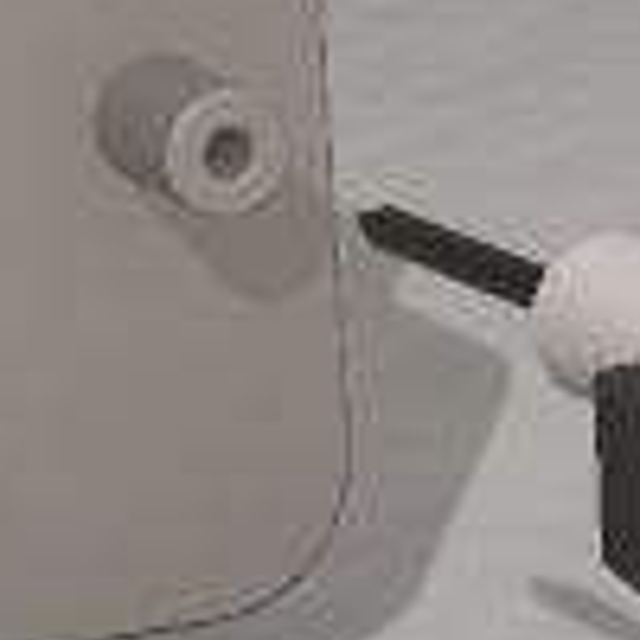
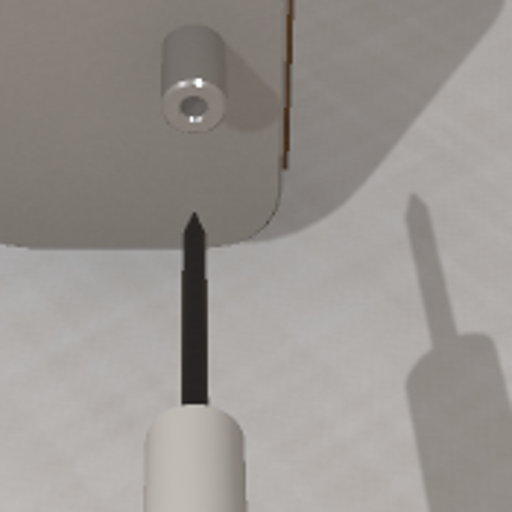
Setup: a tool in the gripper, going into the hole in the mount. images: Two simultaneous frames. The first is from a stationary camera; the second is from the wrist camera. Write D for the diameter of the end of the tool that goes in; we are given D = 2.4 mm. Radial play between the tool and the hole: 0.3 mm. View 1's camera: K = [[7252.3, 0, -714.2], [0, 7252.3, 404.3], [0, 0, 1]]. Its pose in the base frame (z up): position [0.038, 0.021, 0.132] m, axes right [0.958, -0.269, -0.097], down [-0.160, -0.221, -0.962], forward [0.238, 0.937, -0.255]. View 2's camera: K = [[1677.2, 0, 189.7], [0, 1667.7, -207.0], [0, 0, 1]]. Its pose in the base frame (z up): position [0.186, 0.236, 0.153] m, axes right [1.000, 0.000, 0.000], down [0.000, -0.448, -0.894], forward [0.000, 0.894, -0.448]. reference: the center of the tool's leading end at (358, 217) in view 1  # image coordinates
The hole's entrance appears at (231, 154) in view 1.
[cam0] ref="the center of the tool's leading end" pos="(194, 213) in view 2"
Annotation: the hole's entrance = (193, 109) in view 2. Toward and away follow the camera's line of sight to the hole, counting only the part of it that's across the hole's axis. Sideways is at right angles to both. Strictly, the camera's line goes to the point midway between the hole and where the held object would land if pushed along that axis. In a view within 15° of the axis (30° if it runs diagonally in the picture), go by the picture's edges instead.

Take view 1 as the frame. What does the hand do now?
It's lined up and straight, so push it straight in.

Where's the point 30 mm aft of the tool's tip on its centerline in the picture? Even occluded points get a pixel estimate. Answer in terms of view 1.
(605, 315)

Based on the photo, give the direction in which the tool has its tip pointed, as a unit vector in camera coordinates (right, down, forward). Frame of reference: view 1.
[-0.27, -0.19, 0.95]

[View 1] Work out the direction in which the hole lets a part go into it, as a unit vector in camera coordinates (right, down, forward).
[-0.27, -0.22, 0.94]

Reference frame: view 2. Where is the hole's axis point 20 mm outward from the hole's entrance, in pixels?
(194, 230)

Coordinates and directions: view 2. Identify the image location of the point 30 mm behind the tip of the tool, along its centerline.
(194, 436)

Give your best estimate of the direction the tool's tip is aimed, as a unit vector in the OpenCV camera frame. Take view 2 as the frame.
[0.00, -0.42, 0.91]

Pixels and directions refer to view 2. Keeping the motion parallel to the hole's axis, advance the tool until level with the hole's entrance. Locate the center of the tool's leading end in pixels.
(194, 109)

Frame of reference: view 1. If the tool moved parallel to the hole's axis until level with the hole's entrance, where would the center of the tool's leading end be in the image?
(231, 155)

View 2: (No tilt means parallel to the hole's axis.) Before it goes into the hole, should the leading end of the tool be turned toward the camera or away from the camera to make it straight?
toward
